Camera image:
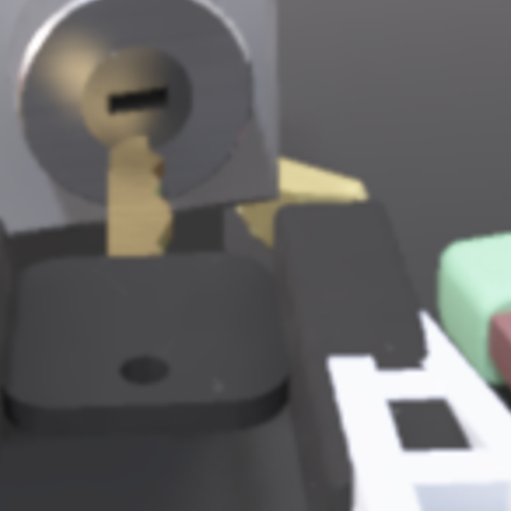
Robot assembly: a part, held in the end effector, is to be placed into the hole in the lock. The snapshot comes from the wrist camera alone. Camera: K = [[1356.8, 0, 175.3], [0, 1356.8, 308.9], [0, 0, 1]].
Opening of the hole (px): (137, 100)
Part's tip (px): (138, 145)
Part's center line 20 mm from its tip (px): (141, 234)
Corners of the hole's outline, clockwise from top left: (105, 93), (167, 86), (168, 107), (107, 115)
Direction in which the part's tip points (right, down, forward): [-0.03, -0.53, 0.85]
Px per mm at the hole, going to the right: 9.4
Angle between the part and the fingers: 0 deg
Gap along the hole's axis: 1.5 mm
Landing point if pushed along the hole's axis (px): (136, 139)
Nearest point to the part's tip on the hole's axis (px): (139, 106)

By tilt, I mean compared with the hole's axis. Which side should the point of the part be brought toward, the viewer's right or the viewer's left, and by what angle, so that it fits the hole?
The viewer's left, 8°

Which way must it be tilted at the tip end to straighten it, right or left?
left

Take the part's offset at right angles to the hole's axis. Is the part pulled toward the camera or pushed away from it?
pushed

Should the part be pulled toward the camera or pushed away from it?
pulled

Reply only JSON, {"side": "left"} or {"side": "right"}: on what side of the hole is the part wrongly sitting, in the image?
{"side": "left"}

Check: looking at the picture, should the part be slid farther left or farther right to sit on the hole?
Farther right

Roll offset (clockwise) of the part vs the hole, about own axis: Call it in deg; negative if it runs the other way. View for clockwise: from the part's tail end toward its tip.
2
